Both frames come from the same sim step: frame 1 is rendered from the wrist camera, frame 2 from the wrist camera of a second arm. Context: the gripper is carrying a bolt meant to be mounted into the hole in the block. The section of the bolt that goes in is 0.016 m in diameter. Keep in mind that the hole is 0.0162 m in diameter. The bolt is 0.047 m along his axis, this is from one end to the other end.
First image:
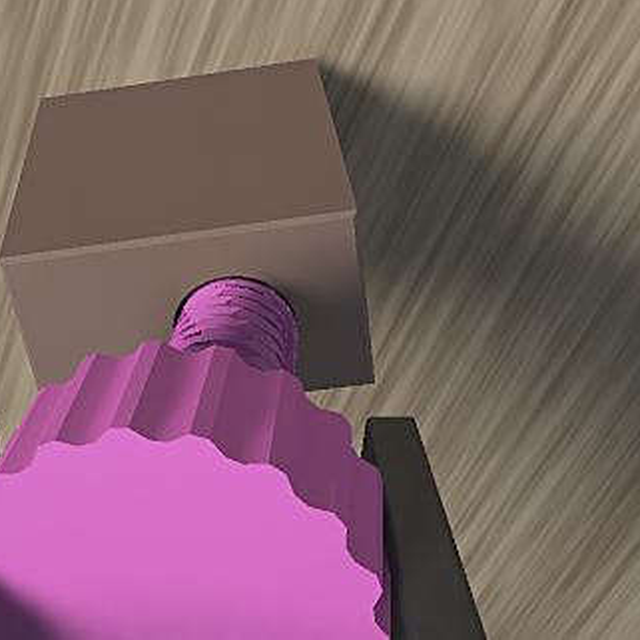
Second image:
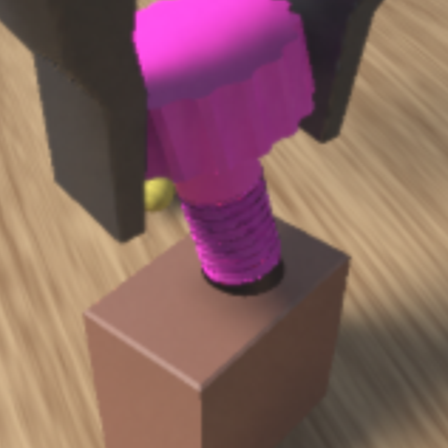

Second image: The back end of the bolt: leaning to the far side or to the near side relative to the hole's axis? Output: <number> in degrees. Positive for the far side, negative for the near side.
-1

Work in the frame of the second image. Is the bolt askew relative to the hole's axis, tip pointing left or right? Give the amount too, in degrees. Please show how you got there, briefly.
Tip at [242, 256]
30 mm back along its center line: [204, 130]
If it were straight, that would be at [247, 125]
The difference has a component of 42.6 px left
At about 6.01 px/mm, that's 42.6 / 6.01 = 7.1 mm
Its back end leans asin(7.1 / 30) = 14° that way, so its tip points right
=> right, 14 degrees

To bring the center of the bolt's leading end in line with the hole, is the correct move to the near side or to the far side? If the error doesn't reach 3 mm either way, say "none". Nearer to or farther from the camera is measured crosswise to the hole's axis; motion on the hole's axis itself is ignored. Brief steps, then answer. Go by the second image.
The second image: tip at [242, 256], hole at [243, 267]
The first image: tip at [238, 330], hole at [234, 326]
Let g be the gap along the axis, d the offset away from the second image's camera, and s the offset to the right in the second image
s ≈ -0.3 mm
In the second image it looks 2.0 mm out along the axis: 0.74 g + 0.68 d = 2.0
In the first image it looks 0.6 mm out along the axis: 0.64 g - 0.51 d + 0.57 s = 0.6
Solving: g = 1.9 mm, d = 0.9 mm
=> none
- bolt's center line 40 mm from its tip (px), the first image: [180, 554]
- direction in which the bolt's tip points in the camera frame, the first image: [0.19, -0.32, 0.93]
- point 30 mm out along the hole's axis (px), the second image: [248, 137]
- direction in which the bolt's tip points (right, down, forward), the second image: [0.24, 0.58, 0.78]
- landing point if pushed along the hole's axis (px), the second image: [241, 264]
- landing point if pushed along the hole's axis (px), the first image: [237, 320]

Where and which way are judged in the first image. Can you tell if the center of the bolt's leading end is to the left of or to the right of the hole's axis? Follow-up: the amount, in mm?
right, 0.5 mm
